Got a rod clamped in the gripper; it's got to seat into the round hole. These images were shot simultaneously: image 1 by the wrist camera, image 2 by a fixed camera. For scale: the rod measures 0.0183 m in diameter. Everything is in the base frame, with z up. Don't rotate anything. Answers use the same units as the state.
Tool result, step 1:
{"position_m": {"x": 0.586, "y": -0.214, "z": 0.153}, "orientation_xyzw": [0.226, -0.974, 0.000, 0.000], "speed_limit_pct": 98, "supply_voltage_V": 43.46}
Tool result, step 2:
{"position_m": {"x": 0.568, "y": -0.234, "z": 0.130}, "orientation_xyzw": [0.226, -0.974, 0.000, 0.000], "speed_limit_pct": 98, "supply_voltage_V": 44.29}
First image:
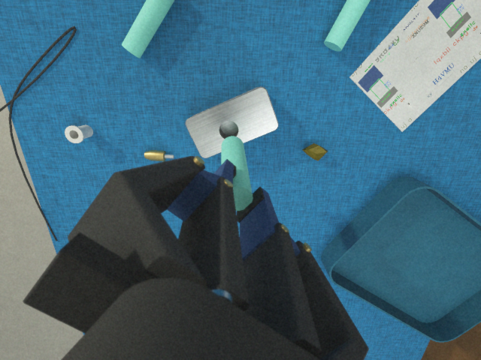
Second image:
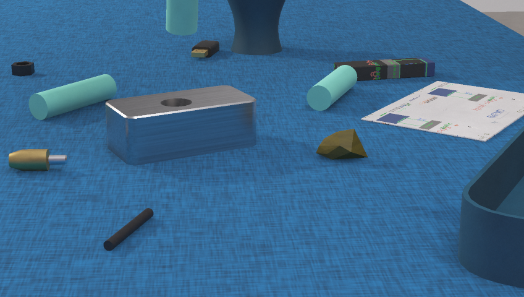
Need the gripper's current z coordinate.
0.130
